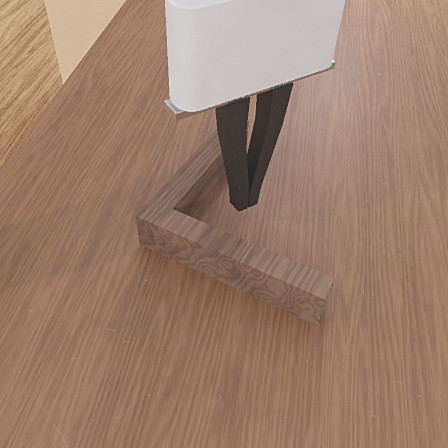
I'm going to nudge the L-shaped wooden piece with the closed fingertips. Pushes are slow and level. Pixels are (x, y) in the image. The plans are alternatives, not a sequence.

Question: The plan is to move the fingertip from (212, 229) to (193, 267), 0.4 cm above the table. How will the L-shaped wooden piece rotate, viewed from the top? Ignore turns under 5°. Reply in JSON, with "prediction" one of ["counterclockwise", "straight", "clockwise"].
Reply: {"prediction": "straight"}

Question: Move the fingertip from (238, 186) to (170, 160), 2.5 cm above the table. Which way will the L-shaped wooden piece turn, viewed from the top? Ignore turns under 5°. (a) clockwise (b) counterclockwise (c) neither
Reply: b

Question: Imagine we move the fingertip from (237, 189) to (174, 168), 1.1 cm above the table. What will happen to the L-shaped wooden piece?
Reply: It slides, and turns counterclockwise by about 20° (seen from above).
